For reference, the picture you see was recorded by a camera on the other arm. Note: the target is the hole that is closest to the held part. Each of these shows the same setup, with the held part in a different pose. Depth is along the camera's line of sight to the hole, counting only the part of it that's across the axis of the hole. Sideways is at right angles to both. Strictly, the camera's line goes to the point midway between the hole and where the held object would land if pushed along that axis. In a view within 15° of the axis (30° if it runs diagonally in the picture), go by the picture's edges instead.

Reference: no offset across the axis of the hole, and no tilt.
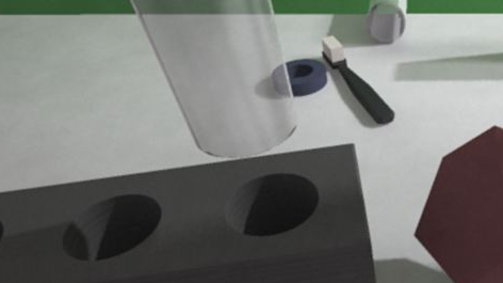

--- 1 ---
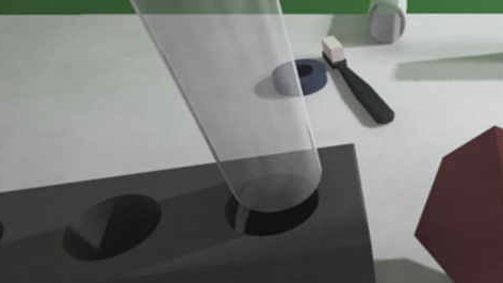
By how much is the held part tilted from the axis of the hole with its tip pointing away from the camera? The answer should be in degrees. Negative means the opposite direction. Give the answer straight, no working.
8
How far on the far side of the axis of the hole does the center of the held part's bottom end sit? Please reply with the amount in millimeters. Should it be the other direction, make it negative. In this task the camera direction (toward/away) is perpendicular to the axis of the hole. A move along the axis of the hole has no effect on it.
2
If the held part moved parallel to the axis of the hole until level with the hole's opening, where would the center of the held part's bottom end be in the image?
(282, 195)

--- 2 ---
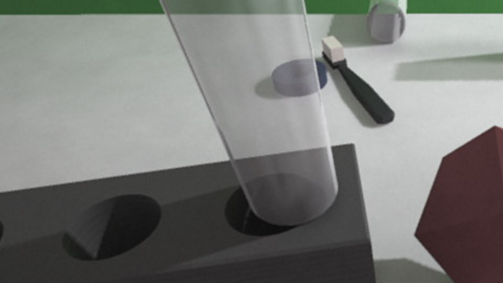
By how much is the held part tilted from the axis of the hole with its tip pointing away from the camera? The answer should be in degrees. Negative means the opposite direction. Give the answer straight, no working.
6
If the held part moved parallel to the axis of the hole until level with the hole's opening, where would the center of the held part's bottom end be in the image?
(295, 197)

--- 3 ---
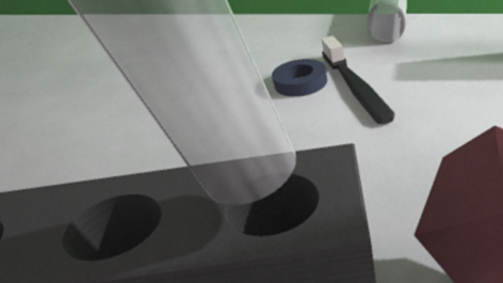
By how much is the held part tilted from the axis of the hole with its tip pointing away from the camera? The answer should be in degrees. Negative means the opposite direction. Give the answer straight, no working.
2
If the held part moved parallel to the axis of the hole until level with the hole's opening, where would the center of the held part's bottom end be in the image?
(263, 203)

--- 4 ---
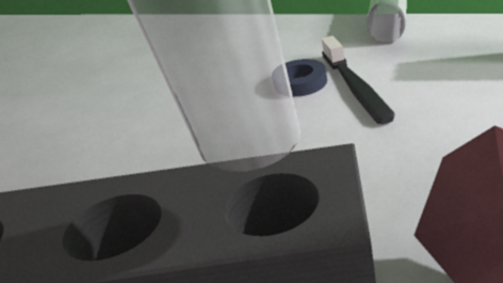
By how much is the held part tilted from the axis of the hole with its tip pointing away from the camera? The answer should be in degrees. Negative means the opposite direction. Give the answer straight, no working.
3
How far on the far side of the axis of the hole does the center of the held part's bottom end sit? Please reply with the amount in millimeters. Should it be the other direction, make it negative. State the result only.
0
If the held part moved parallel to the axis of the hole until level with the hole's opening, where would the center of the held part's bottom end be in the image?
(271, 202)

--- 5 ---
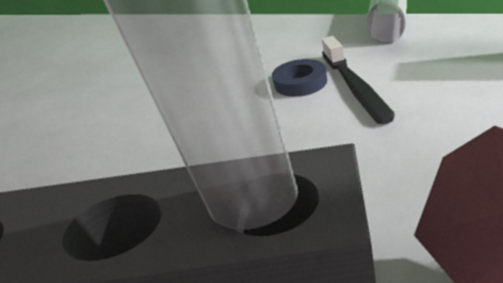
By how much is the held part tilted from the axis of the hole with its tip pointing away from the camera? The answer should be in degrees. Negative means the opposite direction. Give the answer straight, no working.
0
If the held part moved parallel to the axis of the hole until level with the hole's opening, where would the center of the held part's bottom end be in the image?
(255, 203)
